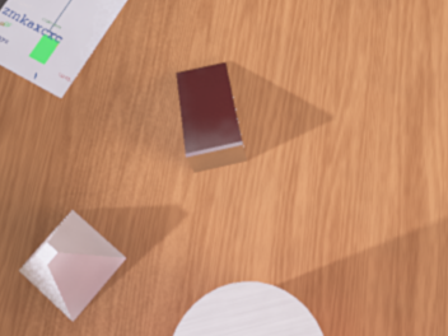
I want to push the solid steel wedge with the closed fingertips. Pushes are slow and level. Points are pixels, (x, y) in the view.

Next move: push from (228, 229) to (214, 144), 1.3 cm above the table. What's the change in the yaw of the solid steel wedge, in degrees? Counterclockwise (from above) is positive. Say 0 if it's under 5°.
0
